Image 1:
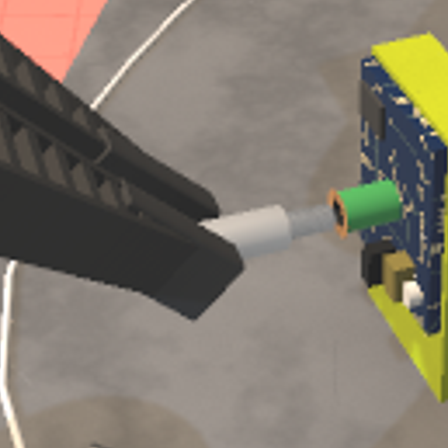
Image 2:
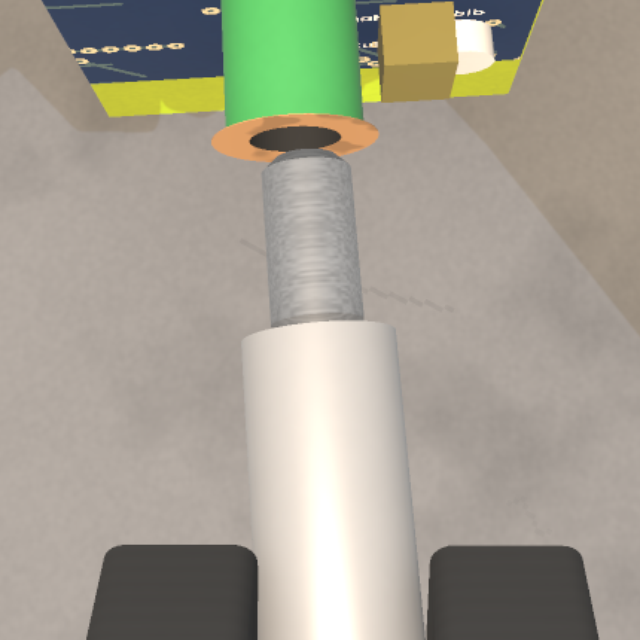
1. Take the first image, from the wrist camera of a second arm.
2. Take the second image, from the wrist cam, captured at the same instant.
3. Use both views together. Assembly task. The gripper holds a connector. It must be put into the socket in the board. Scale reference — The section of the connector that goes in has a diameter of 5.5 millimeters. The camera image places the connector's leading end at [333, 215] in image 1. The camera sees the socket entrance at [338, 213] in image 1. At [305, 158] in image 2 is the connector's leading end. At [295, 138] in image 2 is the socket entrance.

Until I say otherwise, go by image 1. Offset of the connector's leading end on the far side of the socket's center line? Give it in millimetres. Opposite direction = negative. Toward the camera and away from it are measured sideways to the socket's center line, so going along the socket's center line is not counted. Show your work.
Image 1: leading end at [333, 215], socket at [338, 213]
Image 2: leading end at [305, 158], socket at [295, 138]
Let g be the gap along the axis, d the offset away from image 1's camera, and s the offset downward in image 1
s ≈ 0.2 mm
In image 1 it looks 1.1 mm out along the axis: 0.95 g + 0.3 d = 1.1
In image 2 it looks 0.5 mm across the axis (right is positive): -0.75 d + 0.66 s = 0.5
Solving: g = 1.3 mm, d = -0.5 mm
So: -0.5
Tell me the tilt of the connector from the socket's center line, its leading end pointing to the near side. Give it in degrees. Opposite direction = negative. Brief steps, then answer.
If it were straight, the connector would be seen about 72° from end-on
It's seen about 70° from end-on
Its back end leans 72 - 70 = 2° to the near side, so its leading end points to the far side
So: -2
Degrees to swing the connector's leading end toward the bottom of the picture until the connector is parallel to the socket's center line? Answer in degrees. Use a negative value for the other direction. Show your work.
Leading end at [333, 215]
20 mm back along its center line: [240, 236]
If it were straight, that would be at [239, 239]
The difference has a component of 2.2 px toward the top of the picture
At about 5.1 px/mm, that's 2.2 / 5.1 = 0.4 mm
Its back end leans asin(0.4 / 20) = 1° that way, so its leading end points toward the bottom of the picture
So: -1
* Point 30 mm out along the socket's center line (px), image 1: [196, 248]
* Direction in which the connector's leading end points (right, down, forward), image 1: [0.93, -0.17, 0.34]
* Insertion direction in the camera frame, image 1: [0.93, -0.20, 0.30]
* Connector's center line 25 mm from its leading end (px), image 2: [337, 590]
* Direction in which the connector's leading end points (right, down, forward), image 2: [-0.09, -0.93, 0.34]
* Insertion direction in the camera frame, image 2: [-0.07, -0.95, 0.30]
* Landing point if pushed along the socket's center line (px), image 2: [304, 137]
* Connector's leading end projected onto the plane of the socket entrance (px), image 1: [339, 214]
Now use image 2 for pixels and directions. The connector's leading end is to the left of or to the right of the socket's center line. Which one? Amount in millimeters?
Right, 0.5 mm
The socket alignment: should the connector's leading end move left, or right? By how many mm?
Left, 0.5 mm
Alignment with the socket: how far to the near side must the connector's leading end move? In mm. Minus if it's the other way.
-0.2
